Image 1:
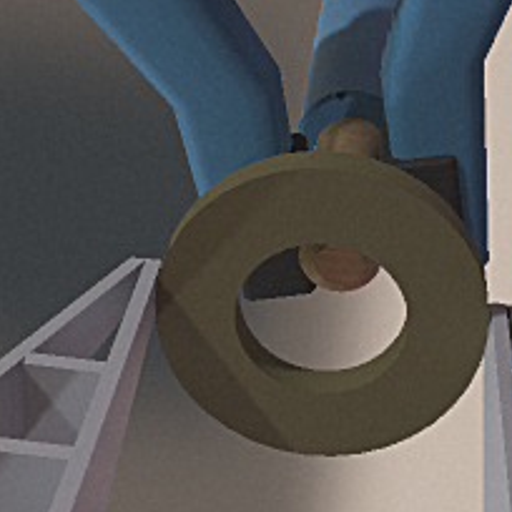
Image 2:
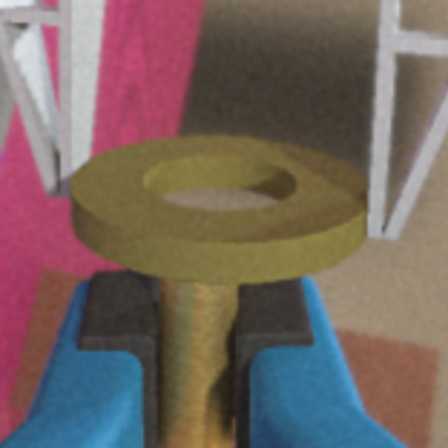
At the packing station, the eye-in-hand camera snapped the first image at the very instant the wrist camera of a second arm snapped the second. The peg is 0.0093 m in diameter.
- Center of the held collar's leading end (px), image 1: (323,299)
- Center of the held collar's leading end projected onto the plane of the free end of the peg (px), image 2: (219,218)
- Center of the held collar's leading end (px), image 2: (219,216)
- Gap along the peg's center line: 0 mm
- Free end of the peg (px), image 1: (339,264)
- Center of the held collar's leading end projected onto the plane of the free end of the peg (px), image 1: (323,298)
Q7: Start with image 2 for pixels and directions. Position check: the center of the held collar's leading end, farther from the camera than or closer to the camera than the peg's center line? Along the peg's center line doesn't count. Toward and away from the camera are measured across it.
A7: Farther
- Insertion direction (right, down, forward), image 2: [-0.03, 0.99, 0.14]
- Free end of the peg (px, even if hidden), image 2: (200,231)
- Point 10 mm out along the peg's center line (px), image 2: (202,150)
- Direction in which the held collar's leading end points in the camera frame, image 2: [-0.04, 0.99, 0.15]
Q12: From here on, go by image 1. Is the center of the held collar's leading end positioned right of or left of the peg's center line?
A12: Left
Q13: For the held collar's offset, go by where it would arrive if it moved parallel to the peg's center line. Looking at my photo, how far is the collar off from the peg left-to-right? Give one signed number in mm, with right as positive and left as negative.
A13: -1 mm
